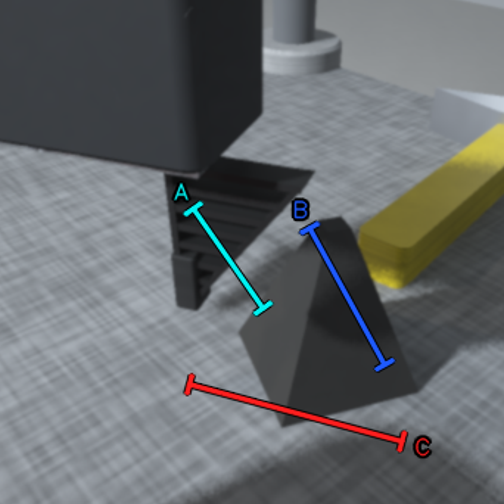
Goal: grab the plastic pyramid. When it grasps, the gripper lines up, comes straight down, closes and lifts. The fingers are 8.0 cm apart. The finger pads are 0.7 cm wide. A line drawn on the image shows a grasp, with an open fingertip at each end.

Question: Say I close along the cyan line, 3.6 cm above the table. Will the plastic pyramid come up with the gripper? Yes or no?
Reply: No
